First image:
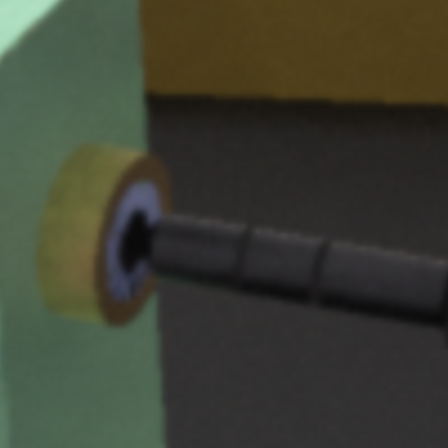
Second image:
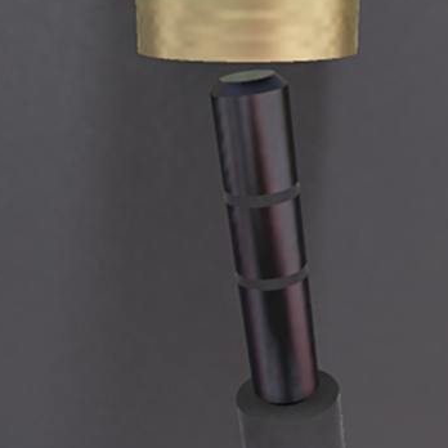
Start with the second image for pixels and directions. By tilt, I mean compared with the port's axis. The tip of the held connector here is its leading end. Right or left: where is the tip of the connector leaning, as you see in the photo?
left
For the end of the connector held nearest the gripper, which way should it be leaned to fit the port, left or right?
left
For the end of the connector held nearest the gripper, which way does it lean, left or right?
right
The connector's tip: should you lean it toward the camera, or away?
away
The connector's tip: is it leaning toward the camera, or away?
toward
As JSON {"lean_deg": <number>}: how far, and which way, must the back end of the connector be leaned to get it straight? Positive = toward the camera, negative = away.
{"lean_deg": 3}
